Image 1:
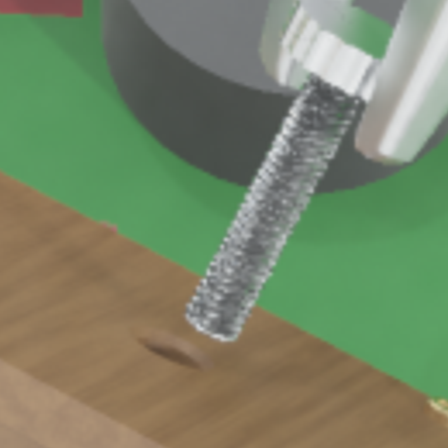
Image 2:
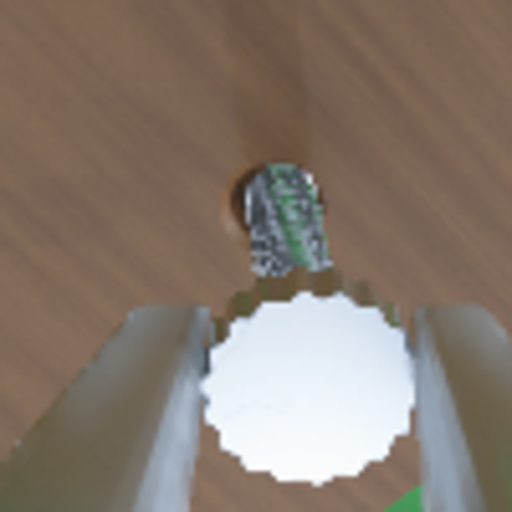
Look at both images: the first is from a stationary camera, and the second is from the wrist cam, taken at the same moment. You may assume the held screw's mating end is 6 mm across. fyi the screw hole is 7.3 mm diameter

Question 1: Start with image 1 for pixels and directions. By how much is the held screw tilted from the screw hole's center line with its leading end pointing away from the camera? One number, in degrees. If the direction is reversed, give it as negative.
4
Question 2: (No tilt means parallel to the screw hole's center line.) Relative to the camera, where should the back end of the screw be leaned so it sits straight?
Away from the camera
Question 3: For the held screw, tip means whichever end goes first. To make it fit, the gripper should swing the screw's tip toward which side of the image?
Right
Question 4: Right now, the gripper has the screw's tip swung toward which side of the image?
Left
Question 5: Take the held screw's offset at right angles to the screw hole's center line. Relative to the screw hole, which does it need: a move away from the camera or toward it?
toward
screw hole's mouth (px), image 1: (171, 347)
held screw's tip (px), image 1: (209, 327)
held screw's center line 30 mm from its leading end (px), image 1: (346, 66)
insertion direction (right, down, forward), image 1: [-0.40, 0.86, 0.32]
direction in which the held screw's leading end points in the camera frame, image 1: [-0.44, 0.81, 0.39]
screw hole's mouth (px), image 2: (271, 207)
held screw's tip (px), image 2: (281, 195)
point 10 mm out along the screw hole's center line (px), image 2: (267, 255)
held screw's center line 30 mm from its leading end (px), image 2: (307, 363)
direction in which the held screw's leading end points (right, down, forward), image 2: [-0.09, -0.46, 0.88]
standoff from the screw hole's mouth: 3 mm
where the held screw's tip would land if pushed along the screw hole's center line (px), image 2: (282, 180)
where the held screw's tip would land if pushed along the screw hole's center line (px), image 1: (196, 356)
